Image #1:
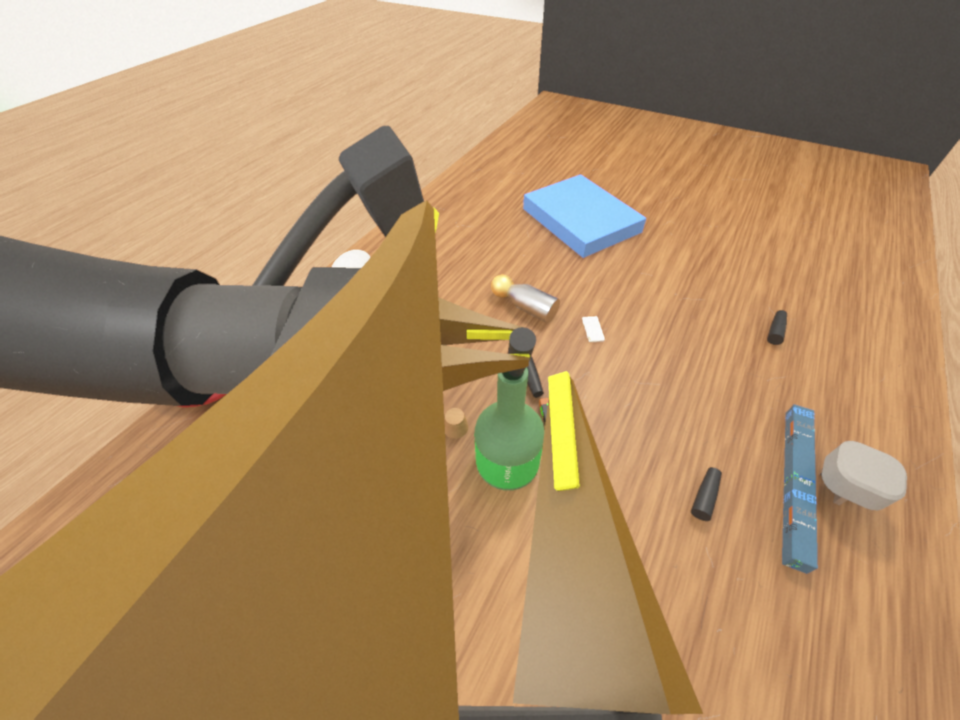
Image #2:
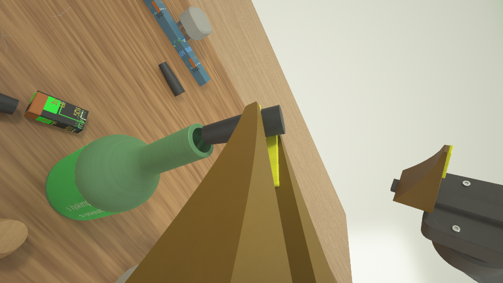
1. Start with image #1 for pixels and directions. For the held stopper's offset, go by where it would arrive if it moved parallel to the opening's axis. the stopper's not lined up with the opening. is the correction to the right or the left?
to the left
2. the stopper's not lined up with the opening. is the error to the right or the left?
to the right
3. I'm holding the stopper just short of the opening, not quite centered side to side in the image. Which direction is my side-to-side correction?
Leftward.
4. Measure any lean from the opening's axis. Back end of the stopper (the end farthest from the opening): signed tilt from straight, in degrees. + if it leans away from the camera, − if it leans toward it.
-15°
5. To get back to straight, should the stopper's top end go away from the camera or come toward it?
Away
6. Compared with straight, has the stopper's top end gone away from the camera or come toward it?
Toward
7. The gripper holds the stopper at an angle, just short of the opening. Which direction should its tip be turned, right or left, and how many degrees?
Right, 3 degrees
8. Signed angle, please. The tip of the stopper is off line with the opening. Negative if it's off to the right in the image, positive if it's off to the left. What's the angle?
3°
